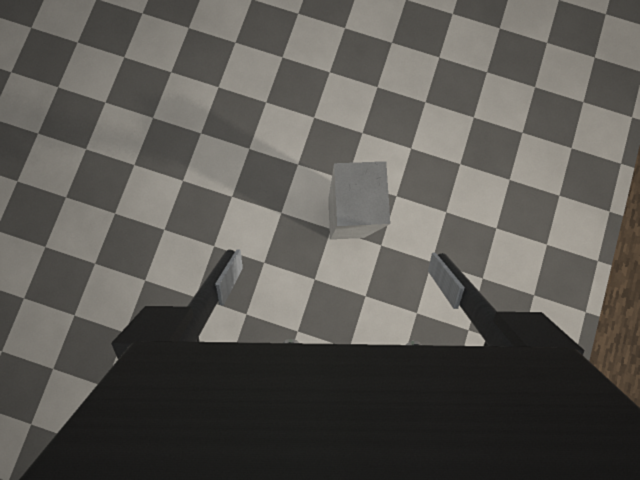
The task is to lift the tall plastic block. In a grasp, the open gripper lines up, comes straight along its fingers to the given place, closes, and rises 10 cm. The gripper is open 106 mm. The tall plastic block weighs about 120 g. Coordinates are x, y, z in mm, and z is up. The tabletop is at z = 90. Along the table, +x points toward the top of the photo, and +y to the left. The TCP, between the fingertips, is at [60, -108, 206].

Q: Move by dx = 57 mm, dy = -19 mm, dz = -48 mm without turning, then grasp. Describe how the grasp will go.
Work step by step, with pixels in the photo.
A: Open fingertips: [286, 184] and [425, 187]
Their height above the table: 67 mm
Way in: clear.
The fingers overlap it by 41 mm from their tips.
Width at the pads: 34 mm
Once gripped, the pads press on it head-on.
Weight: about 120 g
Center of mass: [352, 208]
The pads can hold that.
Answer: It's held firmly, and lifts cleanly.

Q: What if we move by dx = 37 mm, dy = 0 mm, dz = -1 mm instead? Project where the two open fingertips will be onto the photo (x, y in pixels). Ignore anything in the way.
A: [244, 195] and [426, 198]

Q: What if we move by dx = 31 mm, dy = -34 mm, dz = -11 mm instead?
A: [303, 208] and [474, 211]
